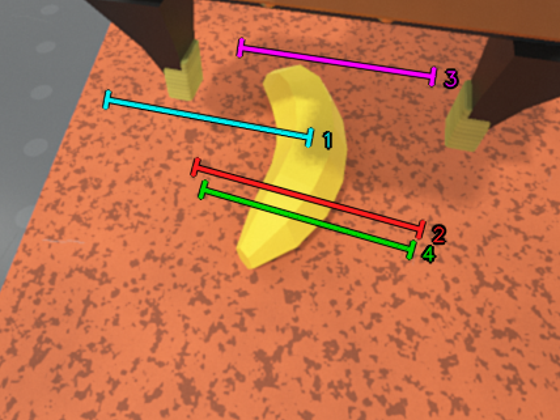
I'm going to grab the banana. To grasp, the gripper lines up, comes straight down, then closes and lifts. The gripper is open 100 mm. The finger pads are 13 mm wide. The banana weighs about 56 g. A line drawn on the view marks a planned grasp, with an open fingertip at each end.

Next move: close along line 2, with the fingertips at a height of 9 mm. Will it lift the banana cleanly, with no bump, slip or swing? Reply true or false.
true
